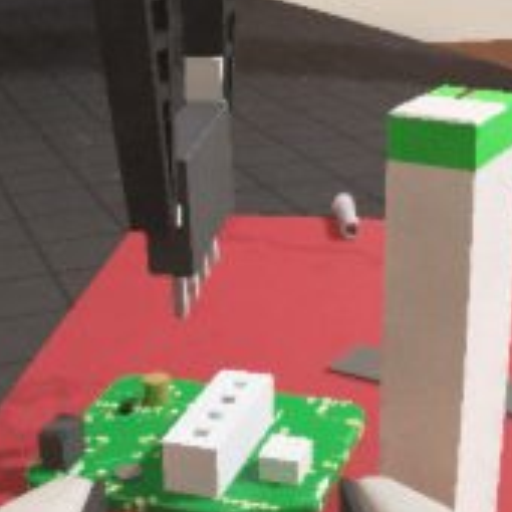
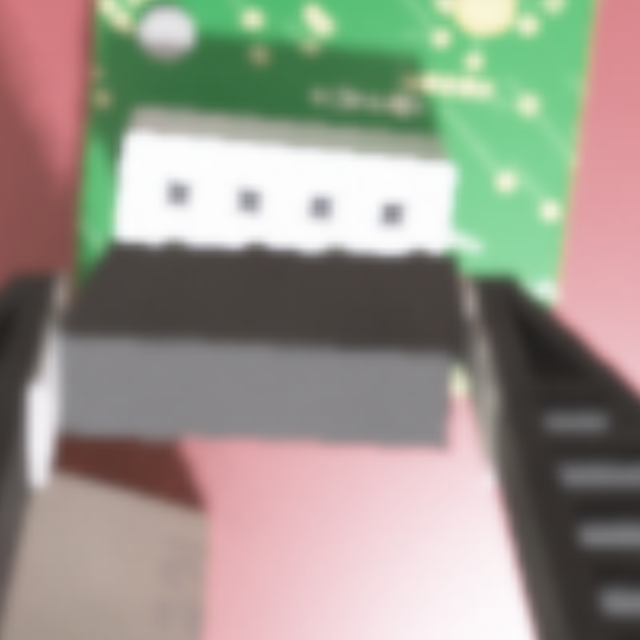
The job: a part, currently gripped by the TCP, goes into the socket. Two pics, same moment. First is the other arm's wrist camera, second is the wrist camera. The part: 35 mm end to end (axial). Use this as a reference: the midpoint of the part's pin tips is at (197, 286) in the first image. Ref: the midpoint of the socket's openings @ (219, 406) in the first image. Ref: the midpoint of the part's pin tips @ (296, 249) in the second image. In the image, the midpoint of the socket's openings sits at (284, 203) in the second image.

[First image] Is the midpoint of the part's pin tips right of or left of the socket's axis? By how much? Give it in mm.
left, 3.9 mm
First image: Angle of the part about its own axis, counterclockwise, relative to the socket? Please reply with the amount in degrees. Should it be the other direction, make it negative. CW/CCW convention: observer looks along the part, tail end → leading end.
6
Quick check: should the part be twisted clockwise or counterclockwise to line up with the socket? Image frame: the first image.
clockwise
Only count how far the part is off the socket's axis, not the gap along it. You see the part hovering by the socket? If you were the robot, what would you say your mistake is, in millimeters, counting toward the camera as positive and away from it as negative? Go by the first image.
-2.0 mm
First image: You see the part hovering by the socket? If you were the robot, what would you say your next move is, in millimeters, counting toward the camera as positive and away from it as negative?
+2.0 mm
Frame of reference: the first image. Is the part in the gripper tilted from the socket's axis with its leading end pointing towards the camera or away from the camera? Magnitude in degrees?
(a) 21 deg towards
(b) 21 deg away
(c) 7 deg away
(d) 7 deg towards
c
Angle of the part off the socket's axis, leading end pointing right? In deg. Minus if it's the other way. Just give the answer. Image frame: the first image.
1
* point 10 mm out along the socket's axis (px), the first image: (218, 364)
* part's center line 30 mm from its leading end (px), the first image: (187, 151)
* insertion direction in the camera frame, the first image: [0.03, 0.91, 0.40]
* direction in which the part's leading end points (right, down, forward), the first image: [0.05, 0.86, 0.51]
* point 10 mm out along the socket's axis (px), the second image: (285, 233)
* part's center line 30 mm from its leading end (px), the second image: (257, 370)
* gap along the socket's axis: 26.9 mm
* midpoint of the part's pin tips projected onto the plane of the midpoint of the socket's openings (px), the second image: (292, 167)
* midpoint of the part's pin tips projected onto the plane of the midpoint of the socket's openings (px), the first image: (201, 403)
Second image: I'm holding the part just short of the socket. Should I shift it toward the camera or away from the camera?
I should shift it away from the camera.
